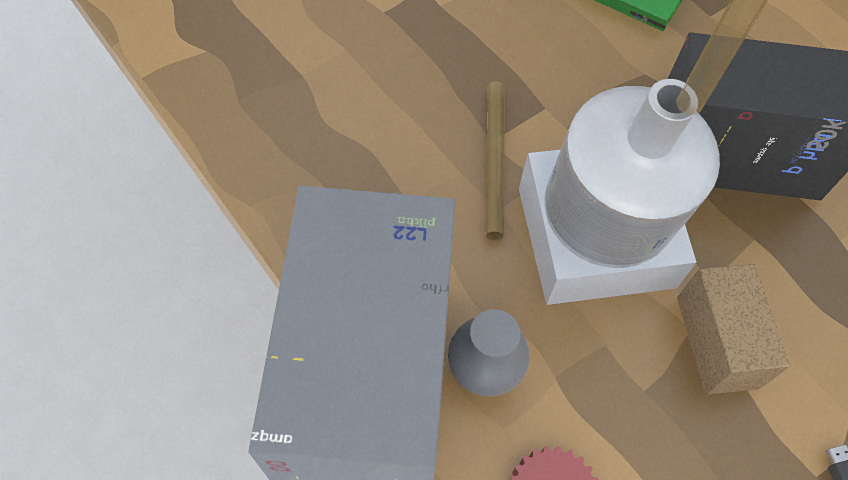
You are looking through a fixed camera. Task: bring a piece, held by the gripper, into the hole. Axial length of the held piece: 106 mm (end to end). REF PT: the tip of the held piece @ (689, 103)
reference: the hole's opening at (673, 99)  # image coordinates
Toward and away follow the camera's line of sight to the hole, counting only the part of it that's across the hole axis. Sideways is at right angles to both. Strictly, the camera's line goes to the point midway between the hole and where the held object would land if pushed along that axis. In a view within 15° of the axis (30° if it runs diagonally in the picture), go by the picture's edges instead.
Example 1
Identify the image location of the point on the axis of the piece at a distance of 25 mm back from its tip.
(711, 65)
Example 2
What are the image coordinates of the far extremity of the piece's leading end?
(695, 94)
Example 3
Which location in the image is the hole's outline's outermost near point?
(666, 110)
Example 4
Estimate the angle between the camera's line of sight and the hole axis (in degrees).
39
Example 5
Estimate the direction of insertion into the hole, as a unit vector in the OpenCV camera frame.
[-0.05, 0.40, 0.92]
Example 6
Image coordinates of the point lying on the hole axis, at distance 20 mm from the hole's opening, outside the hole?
(691, 69)
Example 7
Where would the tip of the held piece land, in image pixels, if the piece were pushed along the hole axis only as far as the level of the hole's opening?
(685, 109)
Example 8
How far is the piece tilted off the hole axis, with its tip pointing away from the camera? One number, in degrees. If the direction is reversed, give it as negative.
1
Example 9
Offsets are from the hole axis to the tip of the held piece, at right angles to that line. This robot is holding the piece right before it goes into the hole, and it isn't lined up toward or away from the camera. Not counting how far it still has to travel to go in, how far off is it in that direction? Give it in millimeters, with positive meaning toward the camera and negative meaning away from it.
+1.8 mm
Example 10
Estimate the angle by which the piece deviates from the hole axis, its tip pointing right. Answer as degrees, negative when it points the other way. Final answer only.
2
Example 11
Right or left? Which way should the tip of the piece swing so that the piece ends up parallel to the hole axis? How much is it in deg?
2° left
